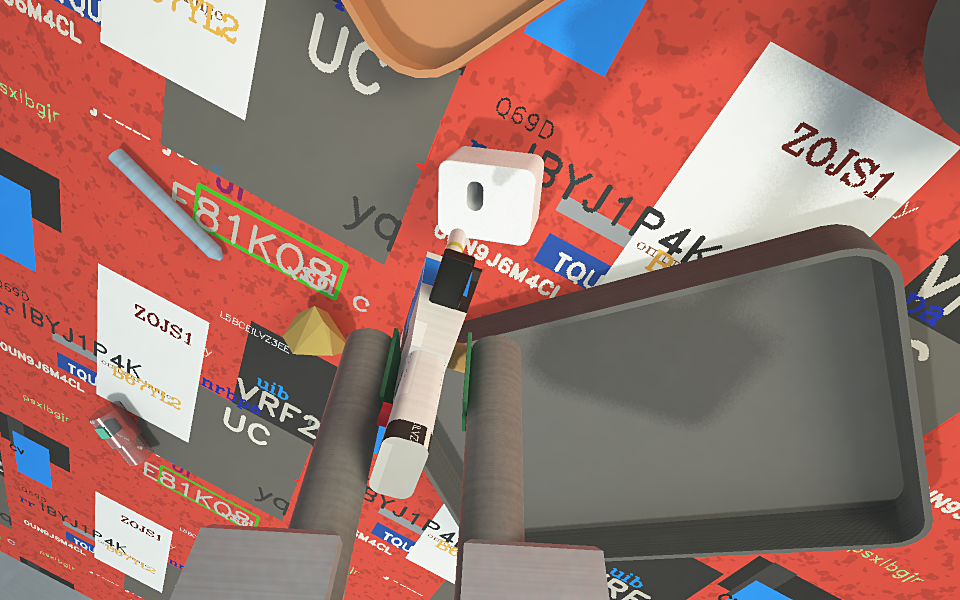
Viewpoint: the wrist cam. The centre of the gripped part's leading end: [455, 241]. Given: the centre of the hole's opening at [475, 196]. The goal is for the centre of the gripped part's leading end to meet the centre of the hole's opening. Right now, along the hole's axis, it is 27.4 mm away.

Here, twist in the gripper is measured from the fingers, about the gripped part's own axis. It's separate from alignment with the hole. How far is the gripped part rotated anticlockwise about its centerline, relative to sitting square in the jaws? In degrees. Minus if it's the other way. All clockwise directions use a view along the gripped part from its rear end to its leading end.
-16
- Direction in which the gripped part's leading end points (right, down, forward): [0.07, -0.52, 0.85]

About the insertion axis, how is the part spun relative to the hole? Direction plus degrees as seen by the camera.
CW 16°

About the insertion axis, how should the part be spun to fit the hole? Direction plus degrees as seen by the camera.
CCW 16°

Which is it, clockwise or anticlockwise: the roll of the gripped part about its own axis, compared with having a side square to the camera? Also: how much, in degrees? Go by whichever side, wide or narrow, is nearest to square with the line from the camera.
4 degrees clockwise

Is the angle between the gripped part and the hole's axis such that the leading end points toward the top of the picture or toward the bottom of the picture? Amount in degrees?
2 degrees up
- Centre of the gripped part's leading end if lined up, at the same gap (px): [451, 224]

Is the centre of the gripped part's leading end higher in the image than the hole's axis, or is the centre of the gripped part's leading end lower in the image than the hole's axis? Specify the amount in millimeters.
5 mm lower

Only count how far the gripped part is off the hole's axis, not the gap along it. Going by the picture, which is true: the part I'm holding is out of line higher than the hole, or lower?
lower
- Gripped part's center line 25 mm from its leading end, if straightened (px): [429, 278]
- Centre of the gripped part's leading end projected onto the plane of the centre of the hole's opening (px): [478, 211]
